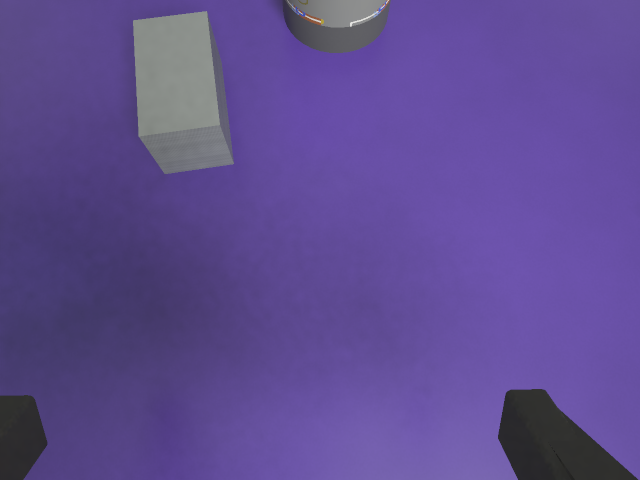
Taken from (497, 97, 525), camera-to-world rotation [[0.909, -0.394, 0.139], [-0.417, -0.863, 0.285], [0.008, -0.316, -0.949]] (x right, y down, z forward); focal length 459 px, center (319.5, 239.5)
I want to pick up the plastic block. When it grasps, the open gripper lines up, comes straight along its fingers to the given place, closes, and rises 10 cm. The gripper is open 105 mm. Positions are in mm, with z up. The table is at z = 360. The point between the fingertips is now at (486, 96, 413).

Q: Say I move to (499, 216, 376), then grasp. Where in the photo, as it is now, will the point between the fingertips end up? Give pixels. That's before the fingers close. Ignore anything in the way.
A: (191, 94)

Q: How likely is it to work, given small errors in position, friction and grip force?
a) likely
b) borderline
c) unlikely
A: a
